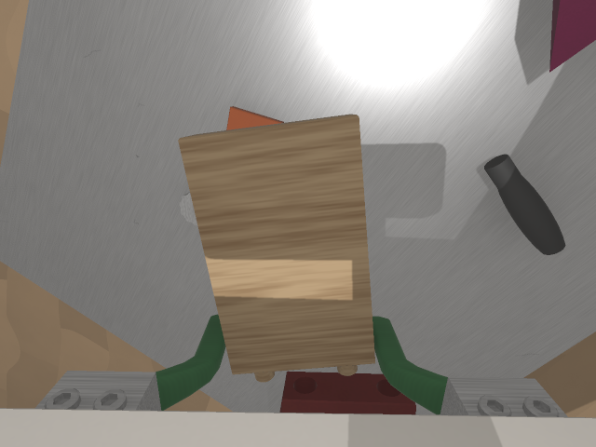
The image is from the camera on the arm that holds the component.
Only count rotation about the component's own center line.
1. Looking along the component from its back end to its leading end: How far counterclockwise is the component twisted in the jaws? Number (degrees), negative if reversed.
-2
